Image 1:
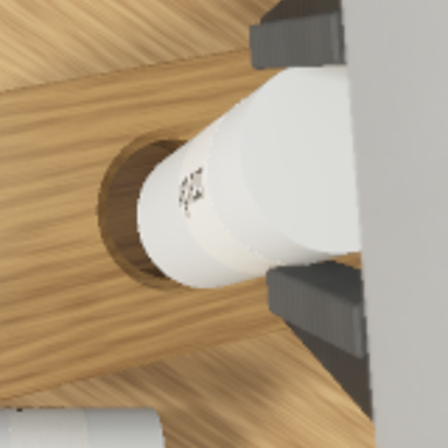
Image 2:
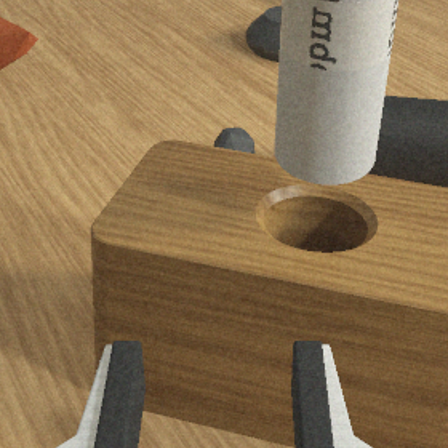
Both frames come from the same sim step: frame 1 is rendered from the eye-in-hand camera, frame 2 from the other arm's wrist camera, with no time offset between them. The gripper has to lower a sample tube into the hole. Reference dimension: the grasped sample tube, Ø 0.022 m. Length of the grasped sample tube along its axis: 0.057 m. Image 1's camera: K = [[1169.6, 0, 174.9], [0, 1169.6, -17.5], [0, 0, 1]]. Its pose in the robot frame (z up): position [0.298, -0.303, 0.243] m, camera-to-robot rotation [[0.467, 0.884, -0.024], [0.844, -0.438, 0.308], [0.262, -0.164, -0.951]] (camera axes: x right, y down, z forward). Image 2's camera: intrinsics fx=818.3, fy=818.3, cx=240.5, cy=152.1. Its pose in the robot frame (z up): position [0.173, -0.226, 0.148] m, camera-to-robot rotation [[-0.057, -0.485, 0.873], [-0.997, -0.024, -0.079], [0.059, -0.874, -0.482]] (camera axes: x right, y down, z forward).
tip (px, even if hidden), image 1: [203, 217]
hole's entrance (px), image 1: [176, 208]
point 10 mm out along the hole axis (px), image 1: [193, 209]
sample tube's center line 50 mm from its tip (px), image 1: [310, 165]
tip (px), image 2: [324, 156]
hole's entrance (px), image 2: [316, 216]
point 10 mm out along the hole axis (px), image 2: [321, 178]
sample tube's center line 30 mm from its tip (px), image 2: [336, 36]
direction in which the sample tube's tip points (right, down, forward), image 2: [-0.02, 0.80, 0.60]
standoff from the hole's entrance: 15.0 mm
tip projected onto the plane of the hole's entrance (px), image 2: [317, 213]
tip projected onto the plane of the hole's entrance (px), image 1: [178, 215]
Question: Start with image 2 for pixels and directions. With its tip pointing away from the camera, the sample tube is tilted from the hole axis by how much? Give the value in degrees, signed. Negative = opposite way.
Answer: 9
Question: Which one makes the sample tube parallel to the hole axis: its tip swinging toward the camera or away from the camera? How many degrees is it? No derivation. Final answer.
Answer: toward, 9°
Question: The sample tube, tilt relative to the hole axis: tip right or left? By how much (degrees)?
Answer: right, 1°
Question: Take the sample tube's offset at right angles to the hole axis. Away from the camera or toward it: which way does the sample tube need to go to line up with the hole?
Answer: toward
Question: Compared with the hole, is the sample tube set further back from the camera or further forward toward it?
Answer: Further back
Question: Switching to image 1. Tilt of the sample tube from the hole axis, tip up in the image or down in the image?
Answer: down
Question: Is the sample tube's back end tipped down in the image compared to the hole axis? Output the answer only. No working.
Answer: no
